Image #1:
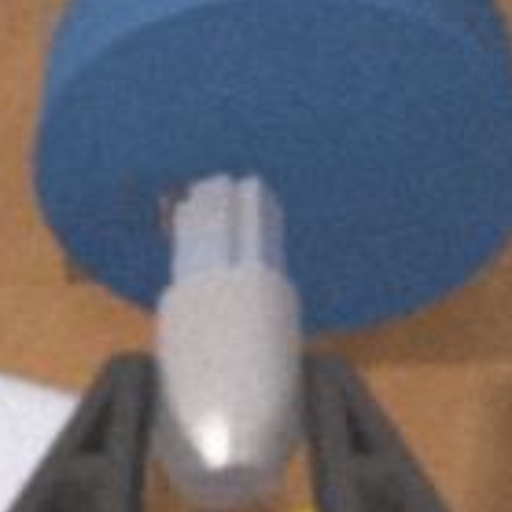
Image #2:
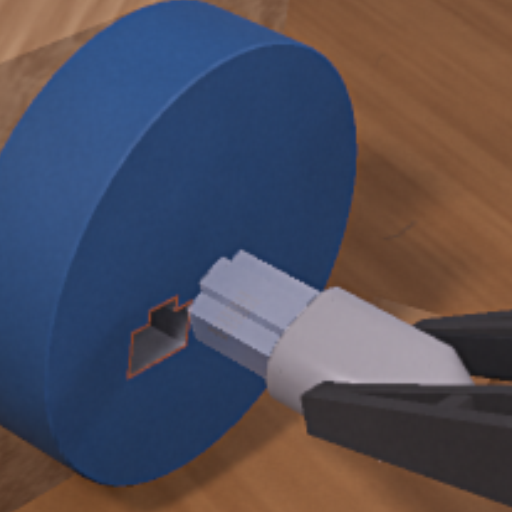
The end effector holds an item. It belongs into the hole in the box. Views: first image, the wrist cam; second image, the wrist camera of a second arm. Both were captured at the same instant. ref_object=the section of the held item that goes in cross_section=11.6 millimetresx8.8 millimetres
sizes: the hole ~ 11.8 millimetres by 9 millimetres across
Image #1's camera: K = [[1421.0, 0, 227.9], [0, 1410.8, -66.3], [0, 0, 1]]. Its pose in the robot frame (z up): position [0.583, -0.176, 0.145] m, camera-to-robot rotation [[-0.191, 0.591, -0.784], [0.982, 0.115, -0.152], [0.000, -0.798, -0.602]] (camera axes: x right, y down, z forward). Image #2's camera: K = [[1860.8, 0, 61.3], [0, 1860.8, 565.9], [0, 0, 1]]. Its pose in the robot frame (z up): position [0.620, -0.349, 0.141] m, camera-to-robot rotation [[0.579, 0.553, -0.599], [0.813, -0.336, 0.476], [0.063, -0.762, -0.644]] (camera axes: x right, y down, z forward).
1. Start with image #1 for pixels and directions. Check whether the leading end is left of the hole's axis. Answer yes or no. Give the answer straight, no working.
No

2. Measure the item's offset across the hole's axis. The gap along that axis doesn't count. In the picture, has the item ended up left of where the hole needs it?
No

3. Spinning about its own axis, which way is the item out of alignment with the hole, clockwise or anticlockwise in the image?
It's out anticlockwise.

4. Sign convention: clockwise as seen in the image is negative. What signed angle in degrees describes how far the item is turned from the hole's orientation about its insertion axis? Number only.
27

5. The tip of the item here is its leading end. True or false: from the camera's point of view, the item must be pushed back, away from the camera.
True
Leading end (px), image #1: (228, 204)
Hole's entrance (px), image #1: (208, 215)
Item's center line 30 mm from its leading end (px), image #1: (228, 411)
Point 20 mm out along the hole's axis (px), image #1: (206, 337)
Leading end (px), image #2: (216, 293)
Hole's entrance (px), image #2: (159, 339)
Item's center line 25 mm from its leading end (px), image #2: (364, 375)
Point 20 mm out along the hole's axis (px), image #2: (271, 401)
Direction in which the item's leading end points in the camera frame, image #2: [-0.72, -0.49, 0.48]
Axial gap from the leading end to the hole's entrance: 6.7 mm
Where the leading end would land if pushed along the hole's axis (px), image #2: (179, 273)
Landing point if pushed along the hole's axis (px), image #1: (228, 166)

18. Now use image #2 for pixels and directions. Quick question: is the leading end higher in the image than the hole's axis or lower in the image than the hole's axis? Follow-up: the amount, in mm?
Higher, 9.2 mm

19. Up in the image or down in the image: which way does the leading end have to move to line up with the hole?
Down

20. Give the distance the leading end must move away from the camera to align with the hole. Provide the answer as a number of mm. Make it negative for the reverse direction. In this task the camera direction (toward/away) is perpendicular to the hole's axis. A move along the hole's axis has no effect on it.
3.8

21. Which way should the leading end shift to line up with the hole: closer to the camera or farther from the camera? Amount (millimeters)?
Farther, 3.8 mm
